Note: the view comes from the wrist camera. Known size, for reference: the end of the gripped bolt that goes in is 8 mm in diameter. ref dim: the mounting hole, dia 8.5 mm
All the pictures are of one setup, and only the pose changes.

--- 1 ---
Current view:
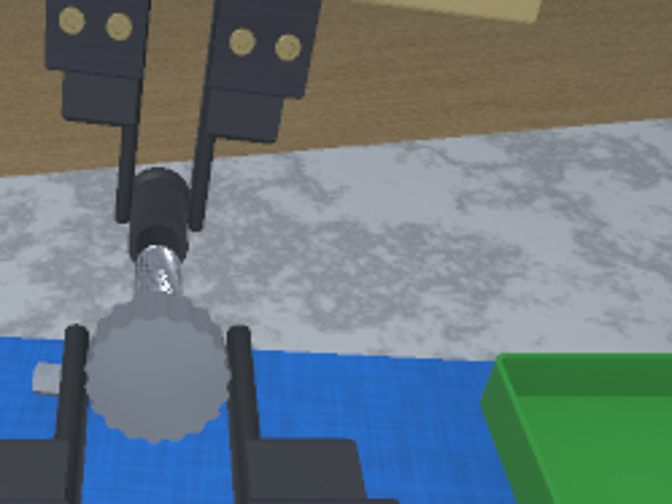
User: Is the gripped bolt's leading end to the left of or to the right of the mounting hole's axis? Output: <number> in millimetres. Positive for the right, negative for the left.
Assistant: 0.0

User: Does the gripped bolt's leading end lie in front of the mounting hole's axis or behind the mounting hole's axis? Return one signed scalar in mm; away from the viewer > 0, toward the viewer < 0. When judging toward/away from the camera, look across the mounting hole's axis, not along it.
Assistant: 0.0
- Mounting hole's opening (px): (158, 246)
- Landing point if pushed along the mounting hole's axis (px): (158, 246)

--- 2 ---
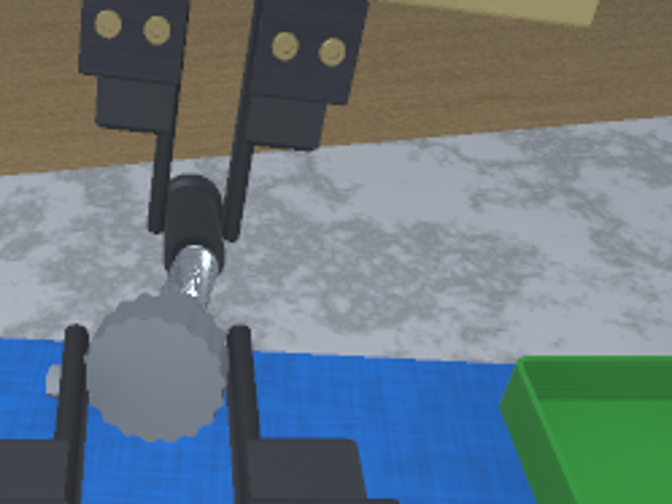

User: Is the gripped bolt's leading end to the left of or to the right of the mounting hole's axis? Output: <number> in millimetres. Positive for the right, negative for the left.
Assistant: 0.2

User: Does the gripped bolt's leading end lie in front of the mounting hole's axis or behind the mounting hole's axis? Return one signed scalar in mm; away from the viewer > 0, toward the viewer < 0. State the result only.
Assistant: -0.1
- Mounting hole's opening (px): (194, 258)
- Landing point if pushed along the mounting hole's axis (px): (195, 257)

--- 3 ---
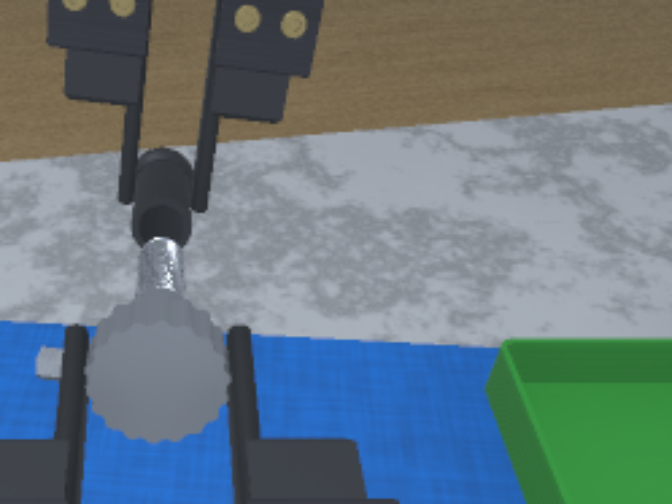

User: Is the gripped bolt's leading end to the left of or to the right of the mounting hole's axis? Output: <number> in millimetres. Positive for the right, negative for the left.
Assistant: 0.1

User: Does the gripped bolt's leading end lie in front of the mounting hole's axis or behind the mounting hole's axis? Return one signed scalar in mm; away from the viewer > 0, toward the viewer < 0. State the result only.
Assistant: 1.9
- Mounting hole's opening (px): (161, 227)
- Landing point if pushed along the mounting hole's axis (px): (162, 237)

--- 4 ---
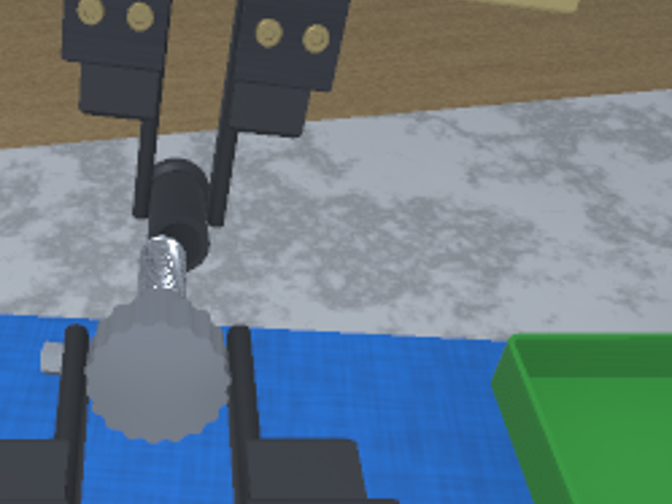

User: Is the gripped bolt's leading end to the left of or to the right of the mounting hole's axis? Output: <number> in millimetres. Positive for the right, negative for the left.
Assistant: -2.9

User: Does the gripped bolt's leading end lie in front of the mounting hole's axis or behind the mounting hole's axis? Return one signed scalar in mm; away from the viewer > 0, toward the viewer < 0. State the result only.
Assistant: -0.3
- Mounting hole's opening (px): (178, 244)
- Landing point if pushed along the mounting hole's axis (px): (162, 243)

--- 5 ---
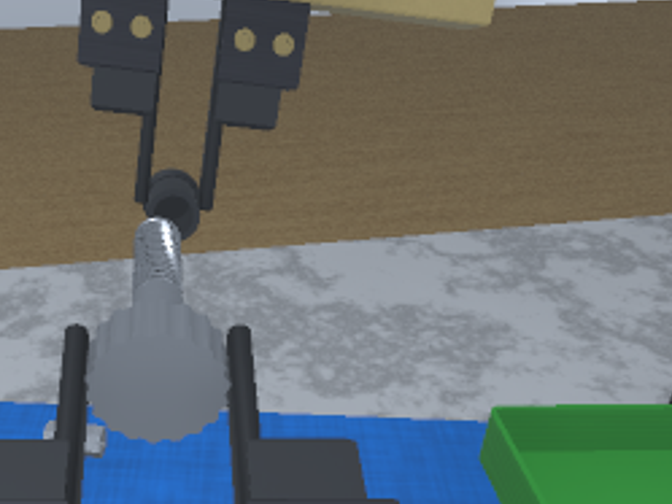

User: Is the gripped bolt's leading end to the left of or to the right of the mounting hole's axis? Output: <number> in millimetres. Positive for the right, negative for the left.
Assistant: -3.3

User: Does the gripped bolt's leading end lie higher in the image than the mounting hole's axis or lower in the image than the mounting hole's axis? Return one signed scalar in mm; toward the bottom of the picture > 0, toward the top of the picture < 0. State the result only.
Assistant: -1.3
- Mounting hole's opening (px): (173, 216)
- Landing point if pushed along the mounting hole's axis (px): (157, 210)

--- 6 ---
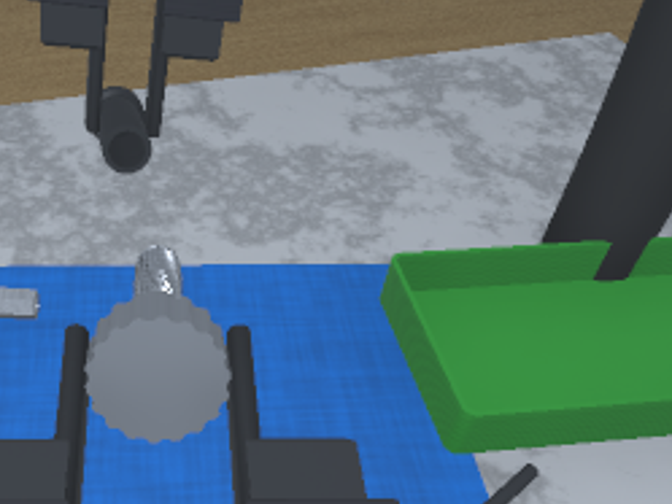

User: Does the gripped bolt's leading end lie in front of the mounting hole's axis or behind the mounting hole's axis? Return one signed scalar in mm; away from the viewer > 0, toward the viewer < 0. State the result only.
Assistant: 4.2
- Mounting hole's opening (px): (127, 149)
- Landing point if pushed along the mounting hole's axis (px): (127, 168)

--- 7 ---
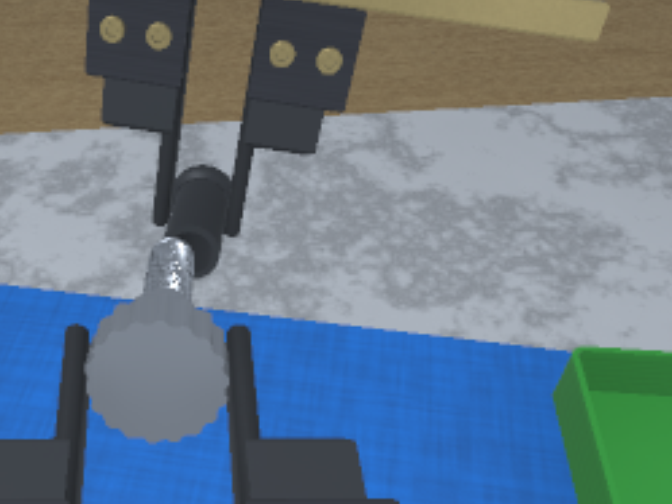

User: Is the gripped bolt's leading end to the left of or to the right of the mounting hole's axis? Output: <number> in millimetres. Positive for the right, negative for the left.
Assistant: -3.0

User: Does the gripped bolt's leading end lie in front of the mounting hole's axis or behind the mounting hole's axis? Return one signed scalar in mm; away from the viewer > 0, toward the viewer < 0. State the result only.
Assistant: -3.6
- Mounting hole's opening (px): (190, 253)
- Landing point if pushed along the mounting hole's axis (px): (178, 232)
